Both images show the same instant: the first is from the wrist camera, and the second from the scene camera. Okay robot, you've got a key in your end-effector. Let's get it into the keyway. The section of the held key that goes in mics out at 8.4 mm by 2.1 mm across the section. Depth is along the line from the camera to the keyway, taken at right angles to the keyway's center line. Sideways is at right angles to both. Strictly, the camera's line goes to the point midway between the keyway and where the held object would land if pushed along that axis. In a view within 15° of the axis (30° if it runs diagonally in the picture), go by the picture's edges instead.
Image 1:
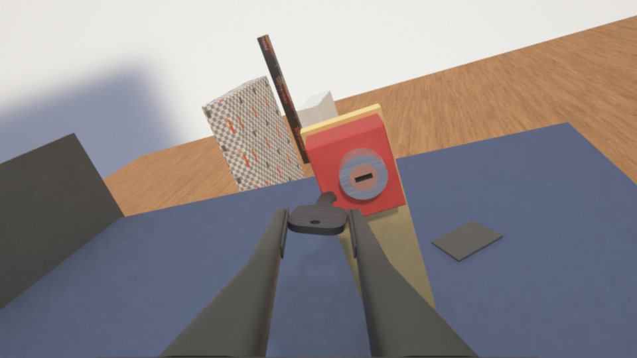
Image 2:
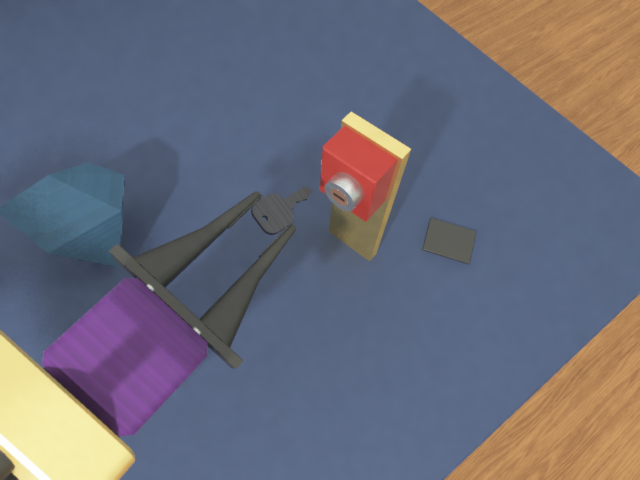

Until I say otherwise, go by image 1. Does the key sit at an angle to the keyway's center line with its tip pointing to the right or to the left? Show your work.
Tip at [330, 193]
30 mm back along its center line: [319, 216]
If it were straight, that would be at [332, 223]
The difference has a component of 11.8 px to the left
At about 2.38 px/mm, that's 11.8 / 2.38 = 5.0 mm
Its back end leans asin(5.0 / 30) = 10° that way, so its tip points to the right
Answer: Right
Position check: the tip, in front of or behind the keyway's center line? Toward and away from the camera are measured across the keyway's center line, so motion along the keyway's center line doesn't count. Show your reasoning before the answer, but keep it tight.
Image 1: tip at [330, 193], keyway at [363, 177]
Image 2: tip at [310, 190], keyway at [339, 197]
Let g be the gap along the axis, d the offset away from image 1's camera, and s the offset to the right in image 1
s ≈ -17.5 mm
In image 1 it looks 3.1 mm out along the axis: 0.4 g + 0.91 d + 0.11 s = 3.1
In image 2 it looks 9.6 mm out along the axis: 0.88 g + 0.46 d - 0.09 s = 9.6
Solving: g = 8.1 mm, d = 2.0 mm
Answer: Behind
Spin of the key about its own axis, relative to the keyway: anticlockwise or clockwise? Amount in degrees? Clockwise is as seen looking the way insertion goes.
19° clockwise
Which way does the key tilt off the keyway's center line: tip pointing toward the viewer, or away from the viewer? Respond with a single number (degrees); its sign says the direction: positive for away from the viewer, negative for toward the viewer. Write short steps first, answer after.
Tip at [330, 193]
30 mm back along its center line: [319, 216]
If it were straight, that would be at [332, 223]
The difference has a component of 8.3 px toward the viewer
At about 2.11 px/mm, that's 8.3 / 2.11 = 3.9 mm
Its back end leans asin(3.9 / 30) = 7° that way, so its tip points away from the viewer
Answer: +7
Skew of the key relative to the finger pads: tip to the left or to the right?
Right
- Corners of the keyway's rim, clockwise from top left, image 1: [354, 178], [371, 172], [373, 177], [355, 182]
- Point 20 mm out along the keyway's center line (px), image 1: [368, 194]
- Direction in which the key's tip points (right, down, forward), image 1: [0.19, -0.29, 0.94]
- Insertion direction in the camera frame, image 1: [0.00, -0.38, 0.92]
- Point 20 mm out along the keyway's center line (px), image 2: [320, 217]
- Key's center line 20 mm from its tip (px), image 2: [287, 204]
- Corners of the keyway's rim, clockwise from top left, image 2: [333, 192], [344, 199], [344, 202], [333, 194]
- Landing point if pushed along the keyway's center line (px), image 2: [318, 182]
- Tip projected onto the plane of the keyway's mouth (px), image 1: [330, 186]
